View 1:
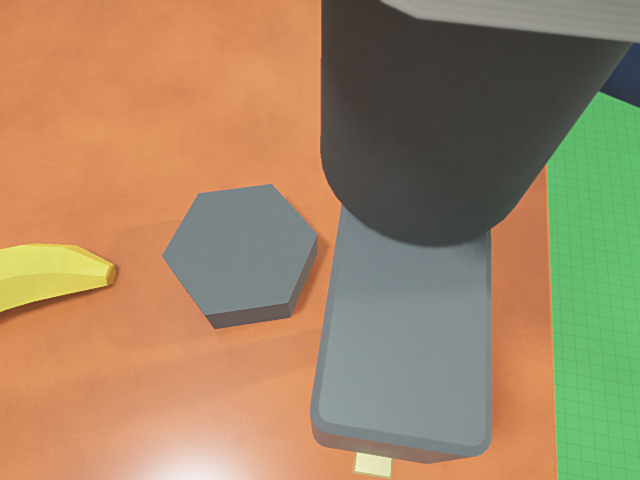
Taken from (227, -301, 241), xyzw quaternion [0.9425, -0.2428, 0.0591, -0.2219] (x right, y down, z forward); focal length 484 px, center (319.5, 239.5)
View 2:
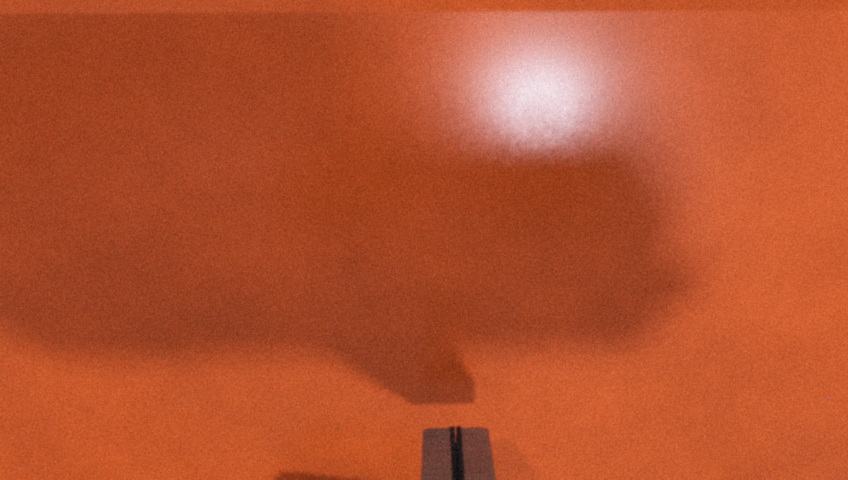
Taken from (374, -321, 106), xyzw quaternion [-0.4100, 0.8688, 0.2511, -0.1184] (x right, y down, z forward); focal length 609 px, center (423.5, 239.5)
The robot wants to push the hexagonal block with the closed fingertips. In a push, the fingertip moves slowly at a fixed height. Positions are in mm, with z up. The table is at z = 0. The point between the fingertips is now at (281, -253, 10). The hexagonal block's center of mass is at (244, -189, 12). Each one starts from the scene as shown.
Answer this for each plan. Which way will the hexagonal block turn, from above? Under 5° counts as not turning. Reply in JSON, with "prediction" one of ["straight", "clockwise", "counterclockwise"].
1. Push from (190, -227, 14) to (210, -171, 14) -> {"prediction": "clockwise"}
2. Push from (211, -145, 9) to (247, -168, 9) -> {"prediction": "clockwise"}
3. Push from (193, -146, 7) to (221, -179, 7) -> {"prediction": "counterclockwise"}
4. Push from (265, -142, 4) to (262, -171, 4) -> {"prediction": "clockwise"}
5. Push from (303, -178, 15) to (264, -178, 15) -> {"prediction": "counterclockwise"}
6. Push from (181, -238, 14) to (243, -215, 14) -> {"prediction": "counterclockwise"}
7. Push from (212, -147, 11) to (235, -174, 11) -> {"prediction": "straight"}
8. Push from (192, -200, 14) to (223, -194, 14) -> {"prediction": "straight"}
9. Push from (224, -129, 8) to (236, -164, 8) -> {"prediction": "straight"}
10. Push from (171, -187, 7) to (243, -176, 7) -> {"prediction": "clockwise"}
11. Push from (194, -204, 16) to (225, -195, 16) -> {"prediction": "straight"}
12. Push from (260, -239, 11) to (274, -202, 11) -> {"prediction": "counterclockwise"}
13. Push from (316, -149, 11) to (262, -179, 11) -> {"prediction": "straight"}
